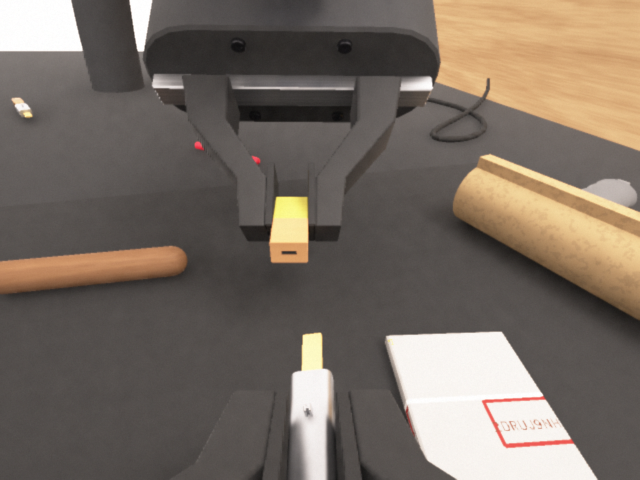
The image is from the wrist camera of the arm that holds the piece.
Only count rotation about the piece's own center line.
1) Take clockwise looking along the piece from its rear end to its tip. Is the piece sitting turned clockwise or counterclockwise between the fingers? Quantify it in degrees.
10° counterclockwise
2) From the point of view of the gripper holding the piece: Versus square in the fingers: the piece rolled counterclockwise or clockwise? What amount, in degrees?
10° counterclockwise
